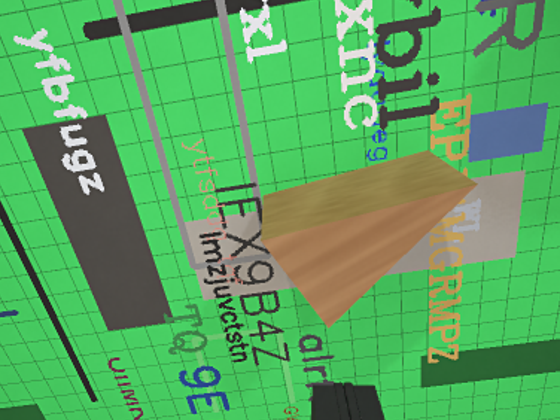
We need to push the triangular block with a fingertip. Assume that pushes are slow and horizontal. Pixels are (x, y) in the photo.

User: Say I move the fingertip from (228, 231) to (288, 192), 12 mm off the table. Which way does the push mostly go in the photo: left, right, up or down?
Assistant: right

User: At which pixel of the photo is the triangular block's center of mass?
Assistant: (341, 228)

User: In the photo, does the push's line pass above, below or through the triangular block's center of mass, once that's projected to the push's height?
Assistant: Above it

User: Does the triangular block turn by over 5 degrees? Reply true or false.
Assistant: true
